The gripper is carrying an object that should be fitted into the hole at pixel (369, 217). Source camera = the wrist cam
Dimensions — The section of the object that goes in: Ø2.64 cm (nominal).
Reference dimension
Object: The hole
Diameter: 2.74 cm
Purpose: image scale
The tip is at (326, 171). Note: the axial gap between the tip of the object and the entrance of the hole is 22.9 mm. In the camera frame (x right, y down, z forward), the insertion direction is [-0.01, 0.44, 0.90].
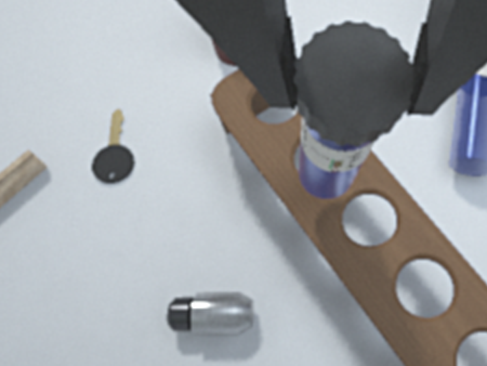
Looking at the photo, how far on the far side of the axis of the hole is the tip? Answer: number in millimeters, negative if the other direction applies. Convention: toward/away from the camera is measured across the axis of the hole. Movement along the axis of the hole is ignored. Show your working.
Tip at (326, 171), hole at (369, 217)
Gap along the axis ≈ 22.9 mm
Pushed straight in, it lands at (326, 188)
Its miss has a component of 25.6 px farther from the camera
Scale that way ≈ 1.88 px/mm
Offset = 25.6 / 1.88 = 13.6 mm
=> 13.6

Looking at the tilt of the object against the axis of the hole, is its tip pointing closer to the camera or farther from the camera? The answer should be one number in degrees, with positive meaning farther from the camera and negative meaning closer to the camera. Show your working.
Tip at (326, 171)
50 mm back along its center line: (334, 143)
If it were straight, that would be at (324, 123)
The difference has a component of 17.9 px closer to the camera
At about 2.31 px/mm, that's 17.9 / 2.31 = 7.7 mm
Its back end leans asin(7.7 / 50) = 9° that way, so its tip points farther from the camera
=> 9

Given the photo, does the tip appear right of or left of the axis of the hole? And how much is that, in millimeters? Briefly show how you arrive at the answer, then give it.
Tip at (326, 171), hole at (369, 217)
Gap along the axis ≈ 22.9 mm
Pushed straight in, it lands at (326, 188)
Its miss has a component of 45.1 px left
Scale that way ≈ 1.97 px/mm
Offset = 45.1 / 1.97 = 22.9 mm
=> 22.9 mm left

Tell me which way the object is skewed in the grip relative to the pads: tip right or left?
left
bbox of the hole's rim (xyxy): [342, 191, 397, 244]
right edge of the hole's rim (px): (397, 219)
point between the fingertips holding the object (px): (352, 95)
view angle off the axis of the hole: 18°
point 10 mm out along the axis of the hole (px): (371, 211)
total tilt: 10°
